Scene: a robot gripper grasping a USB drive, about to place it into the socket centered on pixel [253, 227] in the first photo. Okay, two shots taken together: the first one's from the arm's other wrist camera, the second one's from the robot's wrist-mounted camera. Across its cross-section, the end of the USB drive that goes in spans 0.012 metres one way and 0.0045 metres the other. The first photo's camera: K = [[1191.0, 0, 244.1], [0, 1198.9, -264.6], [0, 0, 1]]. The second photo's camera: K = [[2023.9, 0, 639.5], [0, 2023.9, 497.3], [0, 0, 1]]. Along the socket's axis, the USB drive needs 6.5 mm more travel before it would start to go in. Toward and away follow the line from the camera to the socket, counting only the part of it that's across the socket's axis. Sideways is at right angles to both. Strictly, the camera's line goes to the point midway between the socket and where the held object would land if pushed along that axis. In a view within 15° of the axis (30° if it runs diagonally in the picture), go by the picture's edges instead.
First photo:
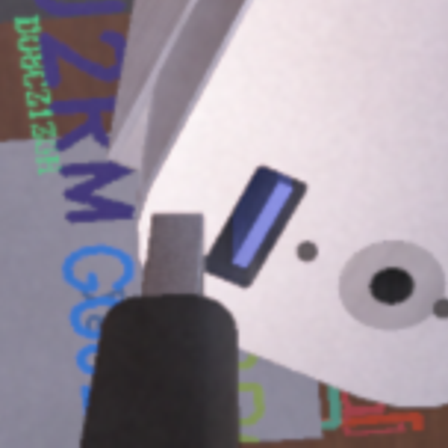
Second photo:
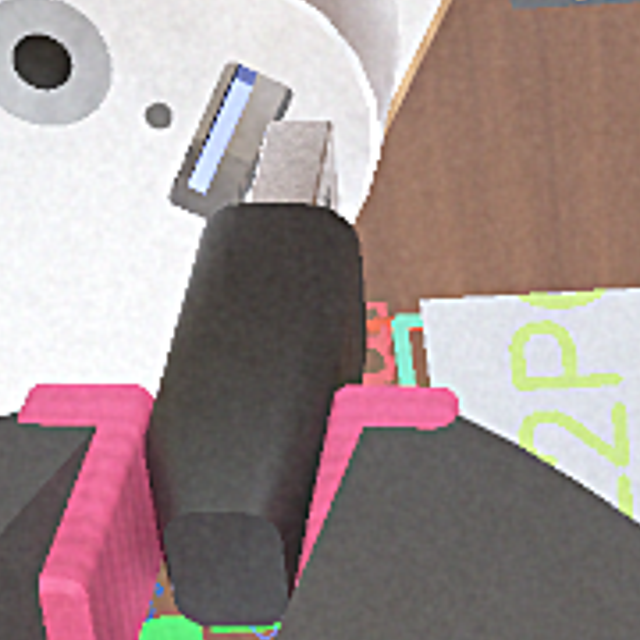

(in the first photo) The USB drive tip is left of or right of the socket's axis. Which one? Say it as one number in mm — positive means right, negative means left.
-6.5
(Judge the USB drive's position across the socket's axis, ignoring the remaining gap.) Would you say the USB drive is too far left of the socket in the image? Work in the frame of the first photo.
Yes
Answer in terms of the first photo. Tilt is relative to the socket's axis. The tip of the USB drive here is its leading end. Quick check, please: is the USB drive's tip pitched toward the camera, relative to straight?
No
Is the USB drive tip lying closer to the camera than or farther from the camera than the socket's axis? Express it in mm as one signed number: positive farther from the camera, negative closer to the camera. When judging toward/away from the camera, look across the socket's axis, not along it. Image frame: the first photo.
-0.3
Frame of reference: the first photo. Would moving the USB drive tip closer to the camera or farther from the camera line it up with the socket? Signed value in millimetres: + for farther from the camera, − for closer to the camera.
+0.3
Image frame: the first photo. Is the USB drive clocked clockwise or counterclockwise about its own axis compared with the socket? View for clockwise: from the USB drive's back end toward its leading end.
Counterclockwise
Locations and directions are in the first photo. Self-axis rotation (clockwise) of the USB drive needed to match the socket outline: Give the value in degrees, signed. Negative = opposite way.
+26.7
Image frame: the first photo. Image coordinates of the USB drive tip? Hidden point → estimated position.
(179, 274)
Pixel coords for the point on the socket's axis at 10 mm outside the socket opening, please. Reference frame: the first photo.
(254, 309)
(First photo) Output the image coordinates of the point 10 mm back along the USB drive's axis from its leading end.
(172, 355)
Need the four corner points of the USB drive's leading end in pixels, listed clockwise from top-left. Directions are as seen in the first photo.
(151, 210), (204, 209), (206, 337), (154, 337)
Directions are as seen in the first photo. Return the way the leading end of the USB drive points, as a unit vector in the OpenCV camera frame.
[0.00, -0.18, 0.98]
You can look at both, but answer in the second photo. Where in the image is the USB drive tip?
(307, 193)
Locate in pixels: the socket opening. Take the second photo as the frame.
(229, 146)
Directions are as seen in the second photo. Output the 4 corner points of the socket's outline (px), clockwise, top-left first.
(227, 58), (296, 90), (230, 231), (164, 201)
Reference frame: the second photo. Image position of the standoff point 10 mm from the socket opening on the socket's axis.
(207, 207)
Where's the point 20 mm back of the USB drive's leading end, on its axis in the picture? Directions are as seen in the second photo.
(272, 359)
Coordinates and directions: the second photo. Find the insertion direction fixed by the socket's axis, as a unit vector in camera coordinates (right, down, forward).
[-0.02, -0.56, 0.83]
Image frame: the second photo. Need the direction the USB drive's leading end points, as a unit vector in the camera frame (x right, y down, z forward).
[-0.01, -0.65, 0.76]
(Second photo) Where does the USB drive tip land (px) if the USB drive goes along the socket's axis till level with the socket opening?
(317, 154)
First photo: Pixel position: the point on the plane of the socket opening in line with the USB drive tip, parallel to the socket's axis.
(182, 223)
